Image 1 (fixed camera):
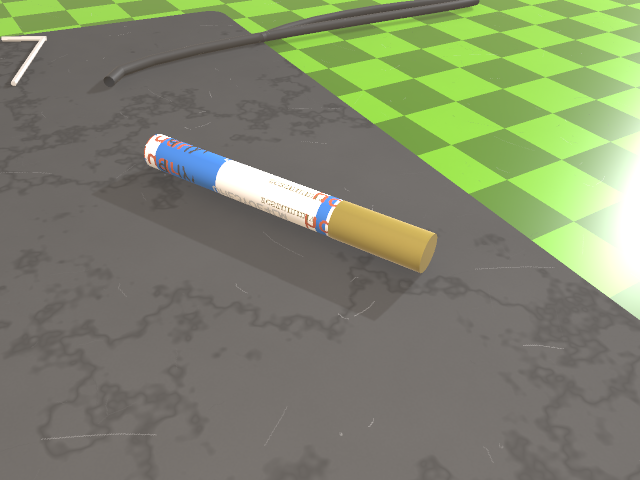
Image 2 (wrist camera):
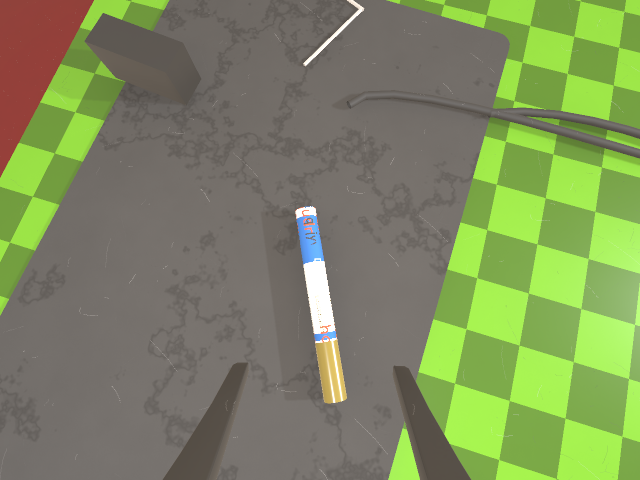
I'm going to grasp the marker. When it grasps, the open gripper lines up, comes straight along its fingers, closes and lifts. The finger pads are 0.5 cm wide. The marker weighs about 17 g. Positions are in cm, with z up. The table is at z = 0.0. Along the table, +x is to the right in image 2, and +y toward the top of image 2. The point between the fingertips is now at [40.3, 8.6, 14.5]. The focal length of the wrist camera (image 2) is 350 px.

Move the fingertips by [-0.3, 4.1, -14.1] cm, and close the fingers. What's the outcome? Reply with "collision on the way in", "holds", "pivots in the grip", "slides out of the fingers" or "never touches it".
holds

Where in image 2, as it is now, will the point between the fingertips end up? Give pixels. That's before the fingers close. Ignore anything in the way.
[317, 284]

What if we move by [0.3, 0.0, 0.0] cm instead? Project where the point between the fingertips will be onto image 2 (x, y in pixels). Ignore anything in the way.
[329, 368]

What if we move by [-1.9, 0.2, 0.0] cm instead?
[265, 362]

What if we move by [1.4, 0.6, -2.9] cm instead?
[353, 343]

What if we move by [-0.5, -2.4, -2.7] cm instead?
[307, 421]

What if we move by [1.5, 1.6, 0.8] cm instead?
[366, 322]

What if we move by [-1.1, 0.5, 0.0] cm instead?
[287, 353]

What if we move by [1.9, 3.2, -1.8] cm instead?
[368, 280]
